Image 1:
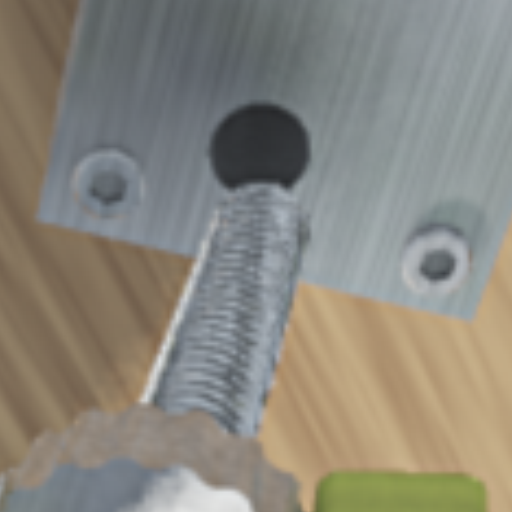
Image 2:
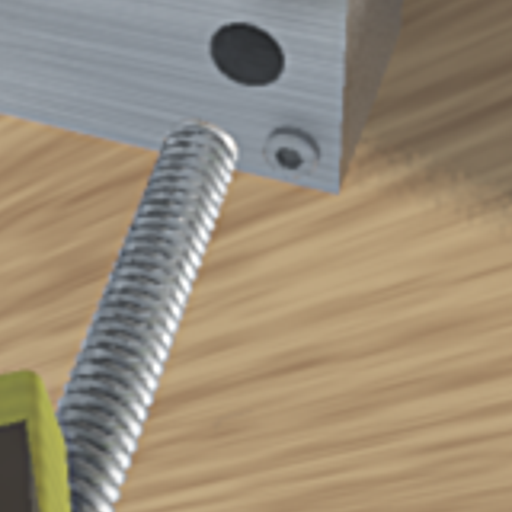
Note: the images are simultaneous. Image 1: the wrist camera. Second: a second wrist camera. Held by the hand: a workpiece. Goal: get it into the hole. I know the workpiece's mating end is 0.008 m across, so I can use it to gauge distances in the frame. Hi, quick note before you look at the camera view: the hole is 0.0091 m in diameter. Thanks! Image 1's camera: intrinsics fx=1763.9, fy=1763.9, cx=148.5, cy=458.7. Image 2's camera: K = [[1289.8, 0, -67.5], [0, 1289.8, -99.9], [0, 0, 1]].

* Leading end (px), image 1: [262, 226]
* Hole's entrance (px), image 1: [259, 152]
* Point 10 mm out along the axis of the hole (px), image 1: [264, 194]
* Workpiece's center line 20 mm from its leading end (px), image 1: [227, 335]
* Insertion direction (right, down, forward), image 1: [0.01, -0.51, 0.86]
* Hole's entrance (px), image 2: [246, 54]
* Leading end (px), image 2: [202, 143]
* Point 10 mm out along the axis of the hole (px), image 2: [220, 103]
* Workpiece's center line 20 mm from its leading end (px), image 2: [146, 292]
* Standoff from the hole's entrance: 17 mm
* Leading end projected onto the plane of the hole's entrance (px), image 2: [247, 58]
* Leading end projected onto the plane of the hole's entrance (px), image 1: [254, 152]
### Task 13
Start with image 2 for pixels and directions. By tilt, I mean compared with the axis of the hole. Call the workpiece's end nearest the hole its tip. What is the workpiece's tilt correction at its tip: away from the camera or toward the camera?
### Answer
The tip needs 8° away from the camera.
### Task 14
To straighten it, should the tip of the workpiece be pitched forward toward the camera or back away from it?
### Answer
The tip should be pitched back away from the camera.
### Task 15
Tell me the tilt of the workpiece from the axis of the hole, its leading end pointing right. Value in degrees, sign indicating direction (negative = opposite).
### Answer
-6
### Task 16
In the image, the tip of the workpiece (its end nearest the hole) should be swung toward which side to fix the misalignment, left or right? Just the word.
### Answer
right
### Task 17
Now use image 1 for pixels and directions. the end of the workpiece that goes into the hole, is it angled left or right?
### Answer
right
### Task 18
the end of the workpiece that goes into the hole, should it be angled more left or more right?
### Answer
left
